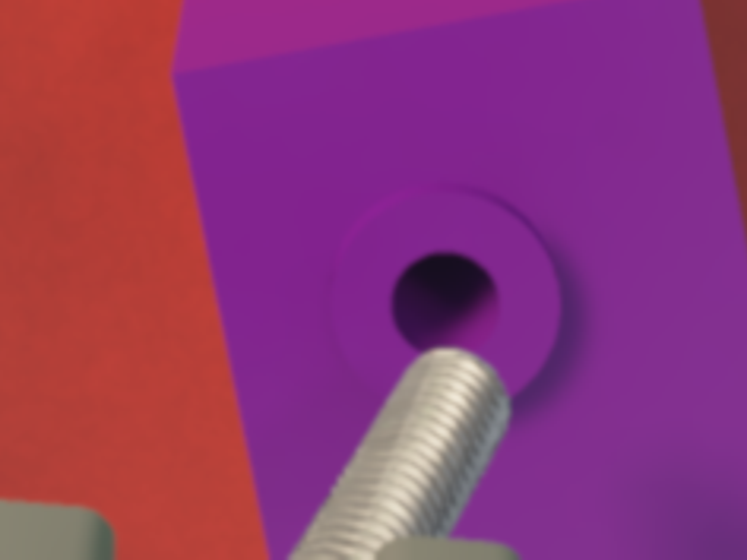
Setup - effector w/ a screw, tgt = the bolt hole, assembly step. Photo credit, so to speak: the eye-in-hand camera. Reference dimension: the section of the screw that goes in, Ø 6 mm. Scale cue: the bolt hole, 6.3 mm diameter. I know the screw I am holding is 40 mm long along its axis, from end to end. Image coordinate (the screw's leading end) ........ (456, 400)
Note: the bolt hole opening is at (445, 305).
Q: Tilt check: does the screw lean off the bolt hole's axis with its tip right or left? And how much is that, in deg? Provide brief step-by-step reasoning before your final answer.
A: Tip at (456, 400)
10 mm back along its center line: (403, 492)
If it were straight, that would be at (466, 486)
The difference has a component of 64.0 px left
At about 20.3 px/mm, that's 64.0 / 20.3 = 3.2 mm
Its tail end leans asin(3.2 / 10) = 19° that way, so its tip points right
Final answer: right, 19 degrees
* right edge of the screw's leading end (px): (510, 402)
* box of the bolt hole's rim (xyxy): [390, 251, 500, 358]
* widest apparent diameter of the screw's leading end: 114 px
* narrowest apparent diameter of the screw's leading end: 96 px
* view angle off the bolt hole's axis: 22 degrees
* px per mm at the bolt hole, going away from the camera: 17.2
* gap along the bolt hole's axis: 12.8 mm
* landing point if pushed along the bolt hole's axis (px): (445, 305)
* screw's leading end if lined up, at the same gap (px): (456, 400)
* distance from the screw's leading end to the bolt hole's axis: 0.0 mm
